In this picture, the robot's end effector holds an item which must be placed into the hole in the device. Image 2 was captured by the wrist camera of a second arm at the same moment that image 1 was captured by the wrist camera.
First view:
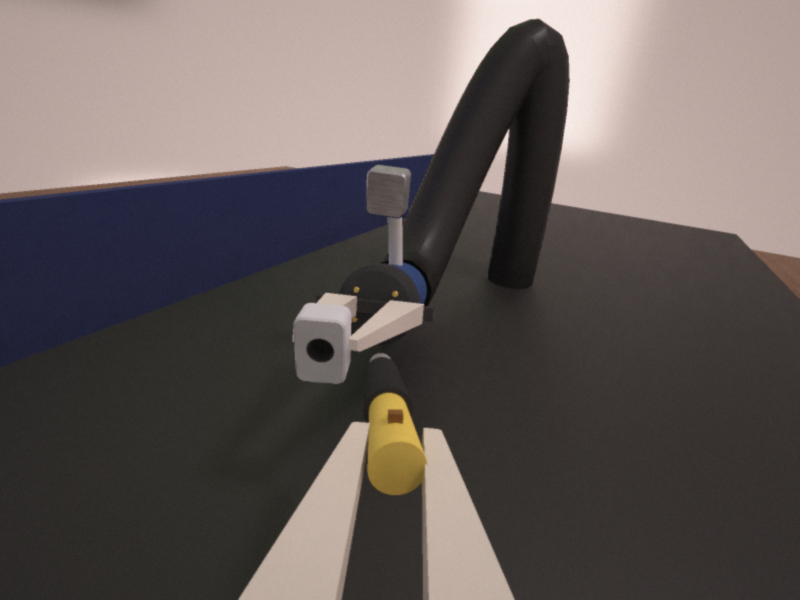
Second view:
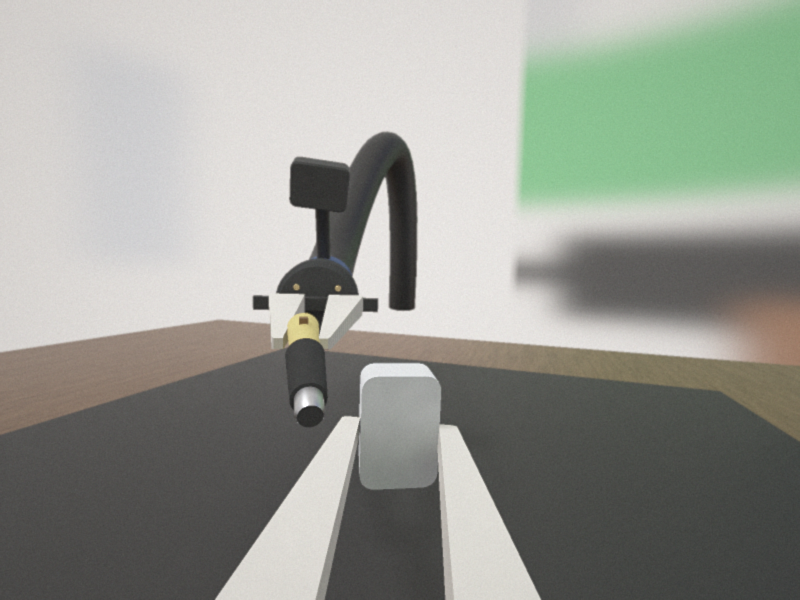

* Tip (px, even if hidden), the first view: [380, 362]
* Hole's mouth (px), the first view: [320, 350]
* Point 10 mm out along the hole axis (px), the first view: [315, 361]
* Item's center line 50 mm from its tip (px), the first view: [387, 407]
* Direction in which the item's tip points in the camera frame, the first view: [-0.11, -0.21, 0.97]
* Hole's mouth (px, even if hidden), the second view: [393, 409]
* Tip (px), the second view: [310, 416]
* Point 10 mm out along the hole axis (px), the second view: [391, 400]
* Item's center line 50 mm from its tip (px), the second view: [305, 358]
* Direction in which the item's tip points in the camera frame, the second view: [0.26, 0.33, -0.91]
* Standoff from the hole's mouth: 2.1 mm
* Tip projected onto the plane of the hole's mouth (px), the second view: [309, 418]
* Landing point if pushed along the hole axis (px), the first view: [380, 360]
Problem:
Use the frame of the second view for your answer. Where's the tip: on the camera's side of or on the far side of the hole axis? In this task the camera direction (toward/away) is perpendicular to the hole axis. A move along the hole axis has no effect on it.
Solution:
Far side
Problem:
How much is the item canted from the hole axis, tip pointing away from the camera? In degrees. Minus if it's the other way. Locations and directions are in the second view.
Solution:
14
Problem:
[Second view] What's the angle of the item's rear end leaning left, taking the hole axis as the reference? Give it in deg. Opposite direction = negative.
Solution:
8
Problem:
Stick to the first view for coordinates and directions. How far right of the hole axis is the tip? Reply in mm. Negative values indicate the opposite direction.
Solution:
32.9
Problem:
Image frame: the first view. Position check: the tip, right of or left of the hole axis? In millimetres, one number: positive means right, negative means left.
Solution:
32.9
